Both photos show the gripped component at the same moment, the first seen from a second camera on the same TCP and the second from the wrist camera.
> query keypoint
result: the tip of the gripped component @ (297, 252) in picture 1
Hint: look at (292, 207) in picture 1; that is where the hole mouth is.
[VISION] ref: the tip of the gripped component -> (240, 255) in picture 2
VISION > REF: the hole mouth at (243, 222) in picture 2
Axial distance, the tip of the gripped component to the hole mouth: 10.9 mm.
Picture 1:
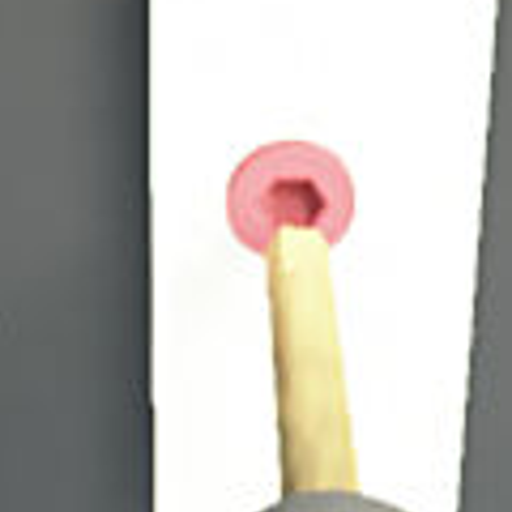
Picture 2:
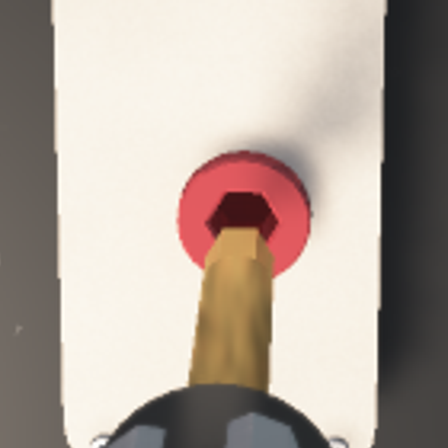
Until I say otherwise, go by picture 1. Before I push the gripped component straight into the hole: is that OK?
Yes. It's lined up and straight, so push it straight in.
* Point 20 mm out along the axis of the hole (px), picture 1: (301, 294)
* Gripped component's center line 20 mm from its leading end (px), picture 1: (306, 349)
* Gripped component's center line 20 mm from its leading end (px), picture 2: (234, 325)
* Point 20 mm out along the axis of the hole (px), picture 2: (237, 285)
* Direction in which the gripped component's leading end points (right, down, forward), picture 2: [0.01, -0.23, 0.97]
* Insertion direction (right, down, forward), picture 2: [0.02, -0.24, 0.97]
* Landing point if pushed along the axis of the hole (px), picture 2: (243, 222)
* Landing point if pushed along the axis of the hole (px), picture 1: (292, 207)
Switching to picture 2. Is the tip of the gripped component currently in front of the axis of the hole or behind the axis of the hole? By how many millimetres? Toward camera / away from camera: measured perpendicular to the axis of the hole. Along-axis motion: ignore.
0.0 mm
